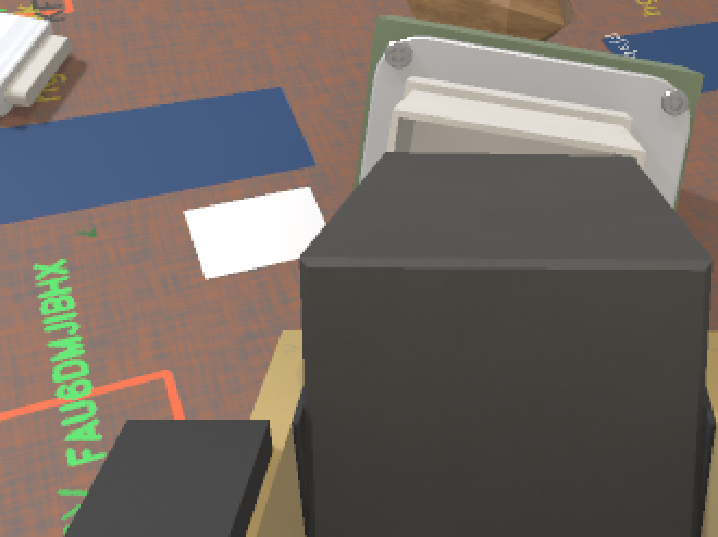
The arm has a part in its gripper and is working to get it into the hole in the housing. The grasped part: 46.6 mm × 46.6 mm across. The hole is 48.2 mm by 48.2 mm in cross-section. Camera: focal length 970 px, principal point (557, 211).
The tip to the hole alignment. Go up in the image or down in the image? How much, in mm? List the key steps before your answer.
Tip at (507, 271), hole at (500, 253)
Gap along the axis ≈ 9.2 mm
Pushed straight in, it lands at (508, 258)
Its miss has a component of 5.8 px down in the image
Scale that way ≈ 4.73 px/mm
Offset = 5.8 / 4.73 = 1.2 mm
So: 1.2 mm up
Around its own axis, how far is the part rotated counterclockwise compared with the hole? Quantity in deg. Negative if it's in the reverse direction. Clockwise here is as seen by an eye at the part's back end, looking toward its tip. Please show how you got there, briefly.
Across its tip, its midline runs from (392, 270) to (621, 272)
Matched to the hole, that would run from (393, 253) to (619, 288)
So it's rolled about 9° counterclockwise
So: 9
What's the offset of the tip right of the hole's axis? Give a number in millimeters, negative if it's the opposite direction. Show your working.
Tip at (507, 271), hole at (500, 253)
Gap along the axis ≈ 9.2 mm
Pushed straight in, it lands at (508, 258)
Its miss has a component of 7.8 px right
Scale that way ≈ 4.9 px/mm
Offset = 7.8 / 4.9 = 1.6 mm
So: 1.6
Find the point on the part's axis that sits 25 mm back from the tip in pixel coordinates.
(507, 311)
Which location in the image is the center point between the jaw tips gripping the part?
(506, 384)
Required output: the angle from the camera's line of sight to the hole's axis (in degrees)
15
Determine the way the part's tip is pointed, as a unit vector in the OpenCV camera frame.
[-0.05, -0.21, 0.98]
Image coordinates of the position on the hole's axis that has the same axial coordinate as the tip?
(499, 265)
